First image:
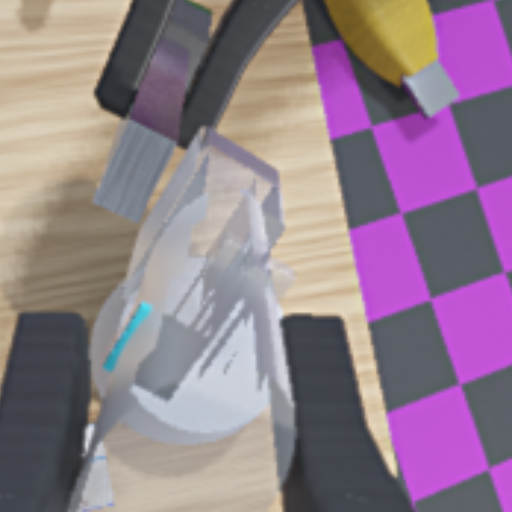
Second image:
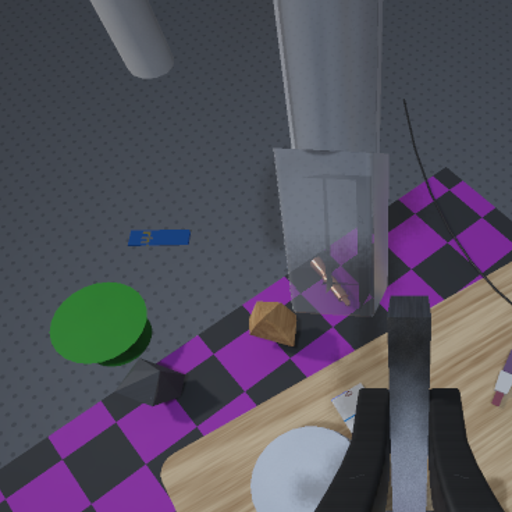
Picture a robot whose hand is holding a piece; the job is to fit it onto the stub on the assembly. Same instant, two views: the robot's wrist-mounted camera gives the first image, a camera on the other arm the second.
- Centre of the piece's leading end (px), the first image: x=207, y=203
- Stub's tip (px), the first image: x=134, y=173
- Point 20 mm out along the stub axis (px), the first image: x=122, y=219
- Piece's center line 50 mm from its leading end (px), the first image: x=191, y=347
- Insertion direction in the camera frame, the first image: [0.02, -0.55, 0.84]
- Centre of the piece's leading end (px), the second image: x=345, y=297
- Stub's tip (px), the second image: x=409, y=305
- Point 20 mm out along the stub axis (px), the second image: x=409, y=195
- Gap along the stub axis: 0.0020 m
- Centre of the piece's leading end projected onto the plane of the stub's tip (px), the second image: x=345, y=307
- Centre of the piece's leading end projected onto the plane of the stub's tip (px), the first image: x=207, y=199
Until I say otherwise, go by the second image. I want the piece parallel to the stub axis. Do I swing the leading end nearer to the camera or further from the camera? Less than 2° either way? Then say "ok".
ok
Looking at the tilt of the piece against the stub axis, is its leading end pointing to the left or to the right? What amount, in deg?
Left, 2°
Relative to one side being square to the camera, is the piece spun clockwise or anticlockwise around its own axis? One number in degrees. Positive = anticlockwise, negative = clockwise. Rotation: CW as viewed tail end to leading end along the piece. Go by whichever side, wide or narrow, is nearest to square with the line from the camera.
-13
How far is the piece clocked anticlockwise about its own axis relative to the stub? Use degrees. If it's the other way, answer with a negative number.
-4
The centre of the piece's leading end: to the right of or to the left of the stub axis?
Left
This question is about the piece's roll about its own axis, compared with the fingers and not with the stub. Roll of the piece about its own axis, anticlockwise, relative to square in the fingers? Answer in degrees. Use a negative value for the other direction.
-30
